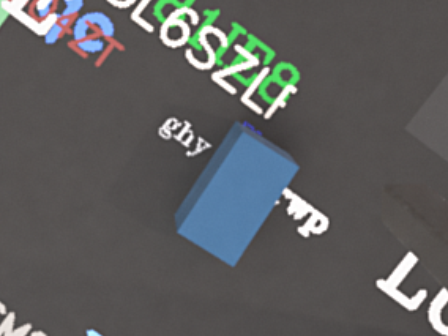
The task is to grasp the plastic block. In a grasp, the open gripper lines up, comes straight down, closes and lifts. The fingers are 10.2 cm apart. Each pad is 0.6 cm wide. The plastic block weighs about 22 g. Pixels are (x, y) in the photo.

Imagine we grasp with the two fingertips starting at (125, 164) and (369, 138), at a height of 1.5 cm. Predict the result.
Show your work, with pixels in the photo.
Way in: clear.
The fingers overlap it by 0.3 cm from their tips.
They meet a corner or a slope.
That's too steep for friction to hold.
Answer: It slips out as the fingers close.
